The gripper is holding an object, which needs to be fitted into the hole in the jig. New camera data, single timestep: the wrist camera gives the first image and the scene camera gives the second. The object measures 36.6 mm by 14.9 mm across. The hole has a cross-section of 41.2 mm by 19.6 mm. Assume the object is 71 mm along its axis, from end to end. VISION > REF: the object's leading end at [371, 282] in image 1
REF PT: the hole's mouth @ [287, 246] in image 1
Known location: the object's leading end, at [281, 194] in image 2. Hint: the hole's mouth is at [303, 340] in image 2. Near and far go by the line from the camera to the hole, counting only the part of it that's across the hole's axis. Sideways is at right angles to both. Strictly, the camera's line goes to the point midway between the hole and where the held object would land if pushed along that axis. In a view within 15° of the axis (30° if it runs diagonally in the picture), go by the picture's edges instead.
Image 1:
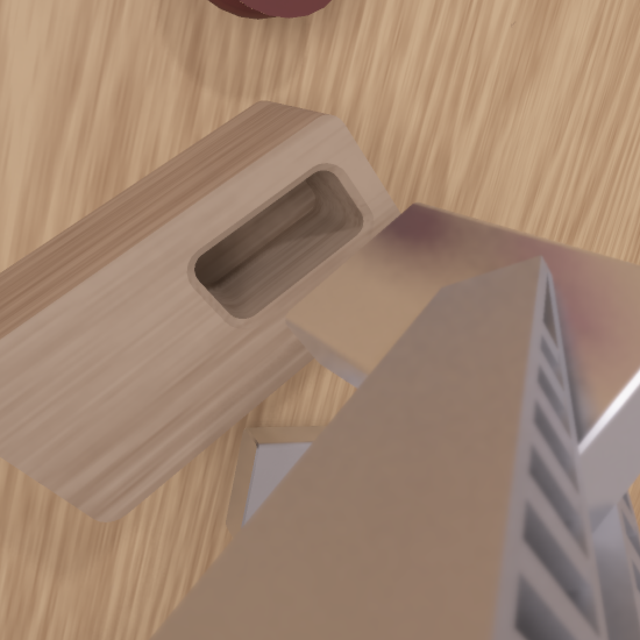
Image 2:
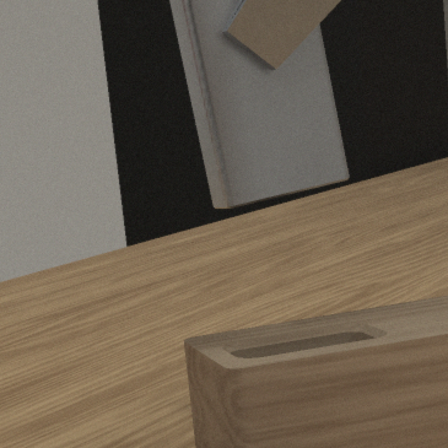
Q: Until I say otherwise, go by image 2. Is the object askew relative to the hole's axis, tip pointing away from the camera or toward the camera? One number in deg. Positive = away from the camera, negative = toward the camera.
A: -1

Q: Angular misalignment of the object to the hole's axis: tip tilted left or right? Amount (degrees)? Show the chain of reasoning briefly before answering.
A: Tip at [281, 194]
30 mm back along its center line: [259, 87]
If it were straight, that would be at [271, 85]
The difference has a component of 11.7 px left
At about 3.69 px/mm, that's 11.7 / 3.69 = 3.2 mm
Its tail end leans asin(3.2 / 30) = 6° that way, so its tip points right
Answer: Right, 6°

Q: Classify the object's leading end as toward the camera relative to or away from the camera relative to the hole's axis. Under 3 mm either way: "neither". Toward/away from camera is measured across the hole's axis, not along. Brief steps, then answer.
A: Image 2: tip at [281, 194], hole at [303, 340]
Image 1: tip at [371, 282], hole at [287, 246]
Let g be the gap along the axis, d the offset away from image 2's camera, and s the offset to the right in image 2
s ≈ -2.5 mm
In image 2 it looks 41.2 mm out along the axis: 0.98 g + 0.22 d = 41.2
In image 1 it looks -3.0 mm across the axis (down is positive): 0.63 d + 0.78 s = -3.0
Solving: g = 42.4 mm, d = -1.7 mm
Answer: neither
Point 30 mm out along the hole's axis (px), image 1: [336, 277]
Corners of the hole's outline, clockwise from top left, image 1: [187, 268], [331, 164], [373, 226], [243, 328]
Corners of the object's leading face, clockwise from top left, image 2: [214, 208], [330, 180], [349, 179], [229, 208]
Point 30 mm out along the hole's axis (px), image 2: [294, 237]
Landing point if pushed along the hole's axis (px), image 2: [295, 342]
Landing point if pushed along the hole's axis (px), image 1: [295, 236]
